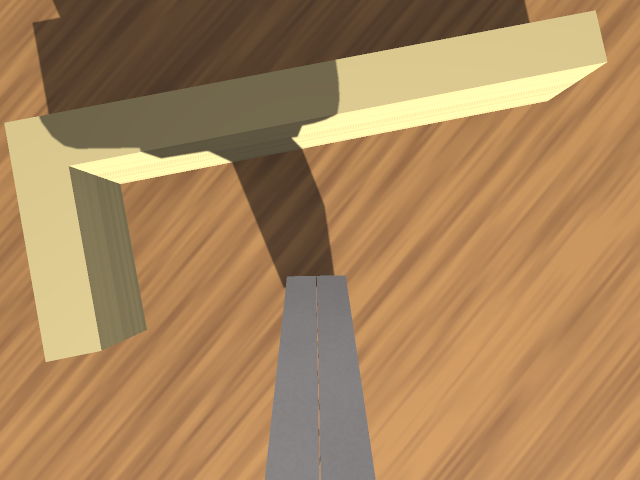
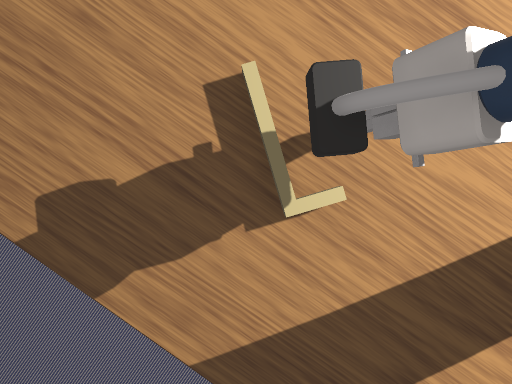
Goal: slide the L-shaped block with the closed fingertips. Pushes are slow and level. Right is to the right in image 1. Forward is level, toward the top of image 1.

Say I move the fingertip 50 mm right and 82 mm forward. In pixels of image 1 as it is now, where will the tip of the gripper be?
(468, 45)

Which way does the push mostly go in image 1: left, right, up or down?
up

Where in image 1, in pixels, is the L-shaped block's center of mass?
(259, 145)

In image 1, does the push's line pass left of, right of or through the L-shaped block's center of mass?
Right of it

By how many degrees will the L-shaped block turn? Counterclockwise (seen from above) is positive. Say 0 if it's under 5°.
14
